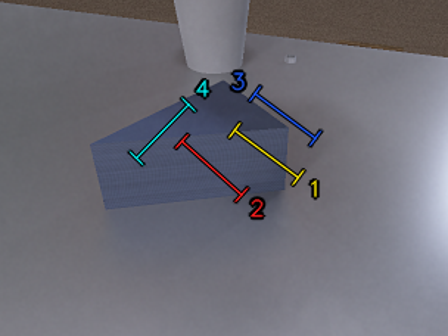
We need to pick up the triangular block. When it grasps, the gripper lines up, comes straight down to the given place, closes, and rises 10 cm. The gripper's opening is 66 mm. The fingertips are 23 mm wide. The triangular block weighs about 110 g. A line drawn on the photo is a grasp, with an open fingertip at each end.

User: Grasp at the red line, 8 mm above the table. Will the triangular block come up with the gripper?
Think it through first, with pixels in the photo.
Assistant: Open fingertips: (181, 141) and (241, 194)
Way in: clear.
The fingers overlap it by 32 mm from their tips.
Width at the pads: 54 mm
Once gripped, the pads press on it about 20° from head-on.
Weight: about 110 g
Center of mass: (206, 146), 1 mm horizontally from the middle of where it's gripped
The pads can hold that.
Answer: Yes.
